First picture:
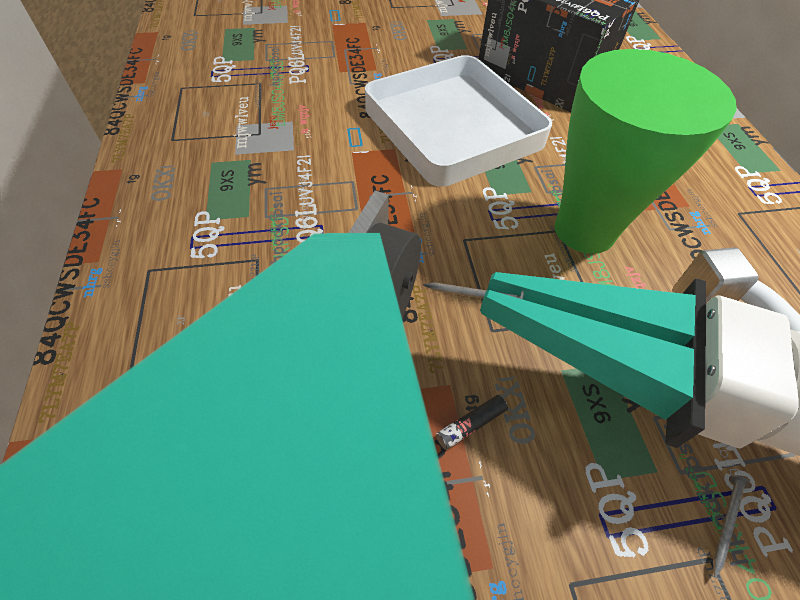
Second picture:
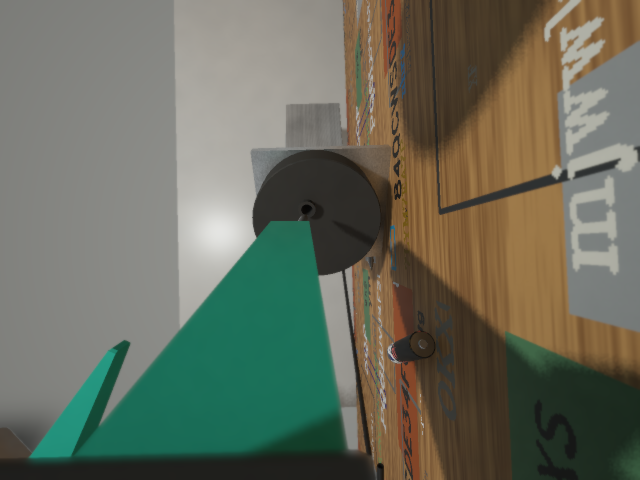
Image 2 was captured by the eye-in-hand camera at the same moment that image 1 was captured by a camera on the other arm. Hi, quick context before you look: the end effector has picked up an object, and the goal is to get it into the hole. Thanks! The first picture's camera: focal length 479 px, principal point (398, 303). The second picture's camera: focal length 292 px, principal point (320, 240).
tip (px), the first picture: (422, 284)
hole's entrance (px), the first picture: (410, 281)
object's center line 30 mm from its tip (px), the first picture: (475, 293)
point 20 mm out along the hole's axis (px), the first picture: (444, 292)
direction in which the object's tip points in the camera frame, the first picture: [-0.95, -0.16, 0.28]
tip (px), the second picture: (306, 215)
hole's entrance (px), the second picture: (306, 209)
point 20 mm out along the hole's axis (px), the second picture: (306, 225)
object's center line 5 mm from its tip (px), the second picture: (304, 218)
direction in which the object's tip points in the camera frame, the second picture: [0.14, -0.41, 0.90]
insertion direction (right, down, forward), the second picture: [-0.02, -0.48, 0.88]
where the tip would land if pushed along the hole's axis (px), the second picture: (306, 209)
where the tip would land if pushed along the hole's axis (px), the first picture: (410, 280)

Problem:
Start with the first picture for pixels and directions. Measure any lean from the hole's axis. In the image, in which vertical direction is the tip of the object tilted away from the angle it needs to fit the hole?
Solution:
Down

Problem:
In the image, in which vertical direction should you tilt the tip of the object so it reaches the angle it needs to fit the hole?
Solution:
Up

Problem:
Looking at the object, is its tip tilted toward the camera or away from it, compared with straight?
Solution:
away
